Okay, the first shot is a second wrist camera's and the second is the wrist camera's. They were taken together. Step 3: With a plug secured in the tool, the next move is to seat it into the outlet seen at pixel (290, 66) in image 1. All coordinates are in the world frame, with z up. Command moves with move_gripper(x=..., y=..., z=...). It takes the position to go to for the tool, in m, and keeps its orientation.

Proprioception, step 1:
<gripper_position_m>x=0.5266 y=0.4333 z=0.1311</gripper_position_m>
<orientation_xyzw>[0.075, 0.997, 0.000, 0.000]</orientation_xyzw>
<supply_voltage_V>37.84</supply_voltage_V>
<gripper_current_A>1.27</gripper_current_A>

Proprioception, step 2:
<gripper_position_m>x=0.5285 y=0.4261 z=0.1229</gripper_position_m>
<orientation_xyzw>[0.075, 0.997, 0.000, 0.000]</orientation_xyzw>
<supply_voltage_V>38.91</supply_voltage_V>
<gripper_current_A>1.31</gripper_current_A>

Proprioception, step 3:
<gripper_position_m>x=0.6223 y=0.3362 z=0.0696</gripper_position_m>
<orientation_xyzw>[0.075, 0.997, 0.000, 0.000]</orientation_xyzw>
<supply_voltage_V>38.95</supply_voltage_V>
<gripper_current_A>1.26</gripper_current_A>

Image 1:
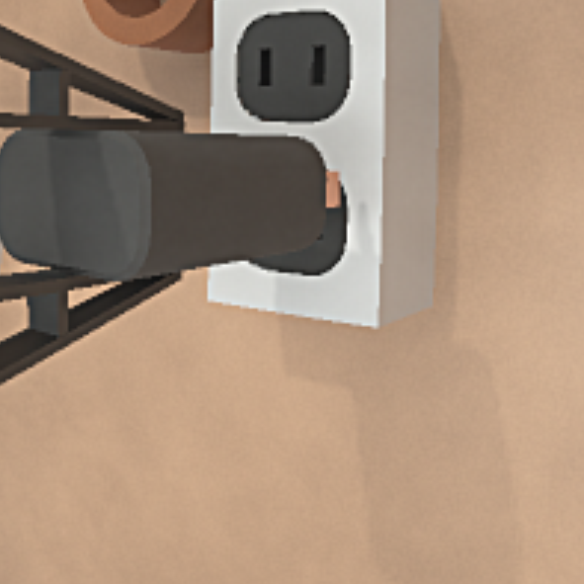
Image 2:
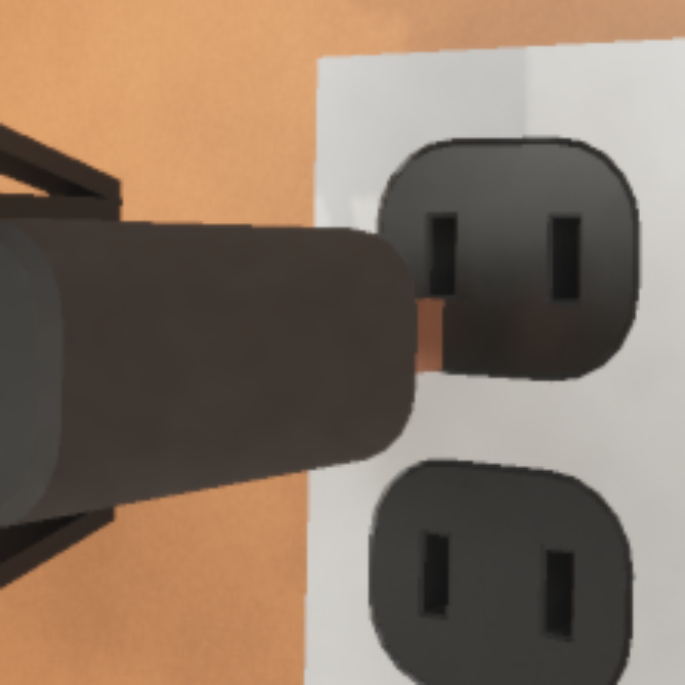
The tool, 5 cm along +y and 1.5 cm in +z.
move_gripper(x=0.6223, y=0.3862, z=0.0846)
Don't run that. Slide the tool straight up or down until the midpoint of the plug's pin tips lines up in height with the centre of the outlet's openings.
move_gripper(x=0.6223, y=0.3362, z=0.0627)
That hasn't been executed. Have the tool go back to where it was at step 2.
move_gripper(x=0.5285, y=0.4261, z=0.1229)
